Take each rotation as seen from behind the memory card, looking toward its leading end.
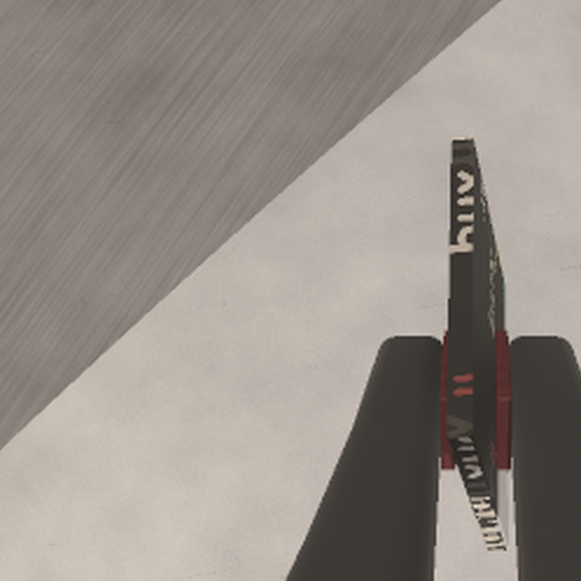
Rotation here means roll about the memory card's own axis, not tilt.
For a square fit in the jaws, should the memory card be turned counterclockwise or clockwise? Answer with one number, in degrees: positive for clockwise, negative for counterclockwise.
8
